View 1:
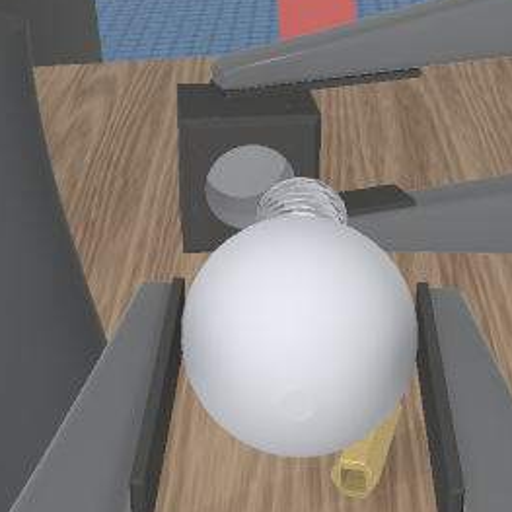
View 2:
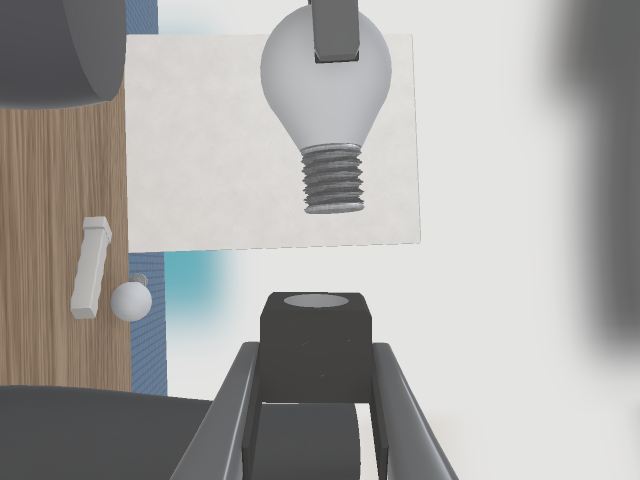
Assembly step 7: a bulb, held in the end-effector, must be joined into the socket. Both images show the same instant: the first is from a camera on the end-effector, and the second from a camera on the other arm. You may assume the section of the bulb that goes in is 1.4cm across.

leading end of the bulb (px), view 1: x=301, y=216
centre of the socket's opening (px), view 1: x=250, y=187
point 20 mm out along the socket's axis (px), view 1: x=263, y=237
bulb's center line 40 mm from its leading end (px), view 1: x=298, y=373
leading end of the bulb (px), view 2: x=334, y=211
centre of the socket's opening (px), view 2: x=316, y=300
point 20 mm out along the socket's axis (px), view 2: x=316, y=216
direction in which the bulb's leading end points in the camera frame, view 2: [0.06, 1.00, -0.04]
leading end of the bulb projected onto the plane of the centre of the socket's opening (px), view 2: x=333, y=305
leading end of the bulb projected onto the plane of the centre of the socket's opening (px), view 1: x=284, y=164
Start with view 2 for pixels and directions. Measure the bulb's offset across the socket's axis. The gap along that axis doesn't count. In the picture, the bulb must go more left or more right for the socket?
More left
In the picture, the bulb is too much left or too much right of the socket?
Too much right
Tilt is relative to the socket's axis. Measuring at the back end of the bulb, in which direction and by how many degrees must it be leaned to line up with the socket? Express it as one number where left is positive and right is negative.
-4.0°
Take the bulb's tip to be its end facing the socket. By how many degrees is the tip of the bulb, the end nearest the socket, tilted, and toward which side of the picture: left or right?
4.0° to the right
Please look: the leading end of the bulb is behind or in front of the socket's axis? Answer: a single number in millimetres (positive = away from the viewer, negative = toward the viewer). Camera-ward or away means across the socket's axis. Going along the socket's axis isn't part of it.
-5.6
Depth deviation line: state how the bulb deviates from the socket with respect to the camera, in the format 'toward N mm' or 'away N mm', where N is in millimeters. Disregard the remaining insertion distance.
toward 5.6 mm
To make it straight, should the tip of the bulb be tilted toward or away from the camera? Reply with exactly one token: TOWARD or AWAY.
AWAY
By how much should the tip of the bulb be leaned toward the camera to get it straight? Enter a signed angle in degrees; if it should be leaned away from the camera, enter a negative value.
-8.1°
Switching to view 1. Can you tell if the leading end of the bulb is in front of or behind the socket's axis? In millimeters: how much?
in front, 2.4 mm
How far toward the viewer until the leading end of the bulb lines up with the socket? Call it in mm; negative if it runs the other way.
-2.4
